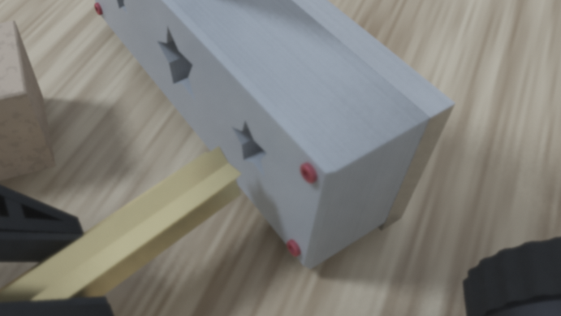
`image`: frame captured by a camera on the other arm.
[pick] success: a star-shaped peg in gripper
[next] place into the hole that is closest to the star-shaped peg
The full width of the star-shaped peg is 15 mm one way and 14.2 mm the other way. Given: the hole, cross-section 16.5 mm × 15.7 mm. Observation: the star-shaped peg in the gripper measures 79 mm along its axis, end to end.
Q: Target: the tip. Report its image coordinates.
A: [225, 169]
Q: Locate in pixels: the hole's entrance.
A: [250, 147]
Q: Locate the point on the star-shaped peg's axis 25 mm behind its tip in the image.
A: [148, 222]
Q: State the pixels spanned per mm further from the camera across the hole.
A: 1.5
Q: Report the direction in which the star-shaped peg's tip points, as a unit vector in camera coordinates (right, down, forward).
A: [0.75, -0.51, 0.41]
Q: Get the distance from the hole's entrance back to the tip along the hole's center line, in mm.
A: 7.6 mm
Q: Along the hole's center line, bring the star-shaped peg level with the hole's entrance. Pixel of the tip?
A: [249, 156]
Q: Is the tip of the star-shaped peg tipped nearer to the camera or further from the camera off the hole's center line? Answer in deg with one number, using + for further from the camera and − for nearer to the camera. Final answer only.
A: 5.0
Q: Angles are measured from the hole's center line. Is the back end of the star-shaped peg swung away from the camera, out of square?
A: No
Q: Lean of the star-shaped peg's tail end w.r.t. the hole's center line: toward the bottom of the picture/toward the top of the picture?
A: down
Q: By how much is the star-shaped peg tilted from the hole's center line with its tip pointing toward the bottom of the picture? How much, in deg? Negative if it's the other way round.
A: -6.6
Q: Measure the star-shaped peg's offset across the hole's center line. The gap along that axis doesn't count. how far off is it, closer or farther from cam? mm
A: farther, 3.1 mm
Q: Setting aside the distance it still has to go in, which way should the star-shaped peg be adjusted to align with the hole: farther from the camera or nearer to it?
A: Nearer
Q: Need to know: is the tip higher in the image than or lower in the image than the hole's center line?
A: lower
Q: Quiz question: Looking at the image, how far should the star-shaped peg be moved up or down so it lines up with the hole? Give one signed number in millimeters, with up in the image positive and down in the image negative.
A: +2.0 mm
